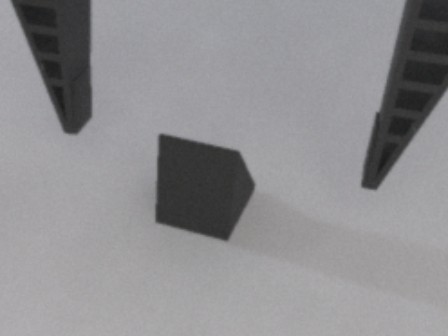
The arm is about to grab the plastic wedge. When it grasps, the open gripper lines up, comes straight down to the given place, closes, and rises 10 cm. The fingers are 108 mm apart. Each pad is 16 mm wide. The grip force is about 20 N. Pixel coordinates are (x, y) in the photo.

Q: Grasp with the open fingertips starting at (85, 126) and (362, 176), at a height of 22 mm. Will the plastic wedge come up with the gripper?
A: No.
